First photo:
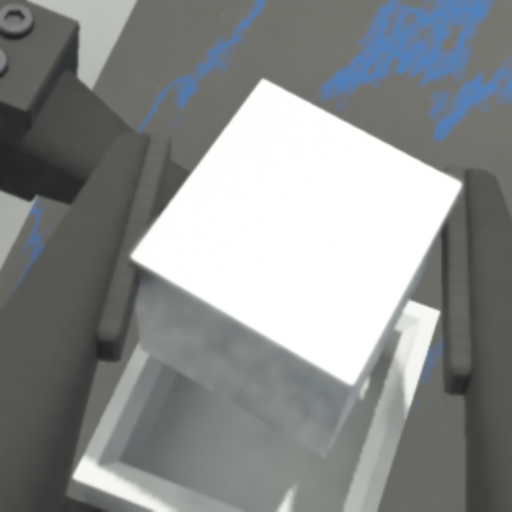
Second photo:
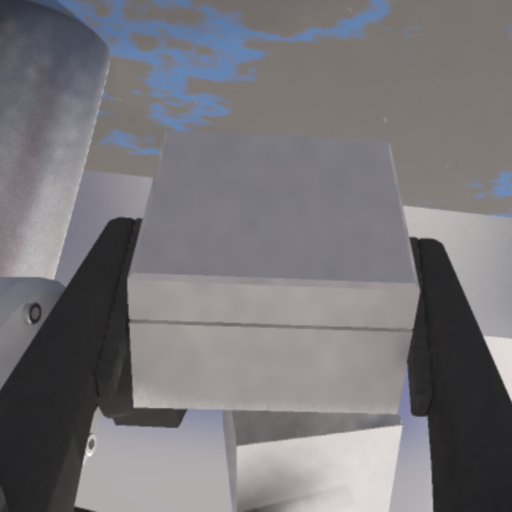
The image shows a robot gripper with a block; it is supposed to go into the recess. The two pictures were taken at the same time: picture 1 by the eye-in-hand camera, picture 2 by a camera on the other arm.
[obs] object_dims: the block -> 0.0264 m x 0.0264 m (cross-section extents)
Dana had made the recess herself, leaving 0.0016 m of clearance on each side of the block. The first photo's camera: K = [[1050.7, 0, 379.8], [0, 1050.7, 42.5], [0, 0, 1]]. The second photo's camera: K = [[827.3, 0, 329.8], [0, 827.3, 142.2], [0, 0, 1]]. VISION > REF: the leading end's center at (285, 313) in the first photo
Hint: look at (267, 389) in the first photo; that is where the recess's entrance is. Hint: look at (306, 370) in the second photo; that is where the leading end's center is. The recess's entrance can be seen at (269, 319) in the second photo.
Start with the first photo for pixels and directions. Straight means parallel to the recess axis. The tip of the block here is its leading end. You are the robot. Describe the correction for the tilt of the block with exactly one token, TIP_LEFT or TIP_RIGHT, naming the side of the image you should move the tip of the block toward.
TIP_RIGHT
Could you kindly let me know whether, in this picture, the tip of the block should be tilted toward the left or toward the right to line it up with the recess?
The tip should be tilted toward the right.
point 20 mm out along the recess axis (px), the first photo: (271, 339)
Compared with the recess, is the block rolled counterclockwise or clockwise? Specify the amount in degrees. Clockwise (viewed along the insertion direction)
clockwise, 9°
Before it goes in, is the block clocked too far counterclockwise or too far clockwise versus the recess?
clockwise
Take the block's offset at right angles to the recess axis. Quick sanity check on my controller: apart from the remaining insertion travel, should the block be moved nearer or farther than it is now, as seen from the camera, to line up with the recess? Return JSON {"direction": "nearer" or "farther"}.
{"direction": "nearer"}
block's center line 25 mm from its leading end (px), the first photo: (301, 230)
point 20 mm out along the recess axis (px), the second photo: (264, 404)
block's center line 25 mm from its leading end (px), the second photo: (300, 464)
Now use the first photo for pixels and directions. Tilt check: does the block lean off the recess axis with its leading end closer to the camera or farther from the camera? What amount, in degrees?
closer, 1°
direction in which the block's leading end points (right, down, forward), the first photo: [-0.14, 0.58, 0.80]
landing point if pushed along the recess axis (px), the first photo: (282, 341)
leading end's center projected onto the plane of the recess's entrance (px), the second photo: (311, 322)
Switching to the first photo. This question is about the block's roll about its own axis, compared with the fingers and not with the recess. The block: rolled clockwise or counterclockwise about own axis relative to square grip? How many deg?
clockwise, 24°
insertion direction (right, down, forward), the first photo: [-0.11, 0.57, 0.82]
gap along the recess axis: 11.0 mm
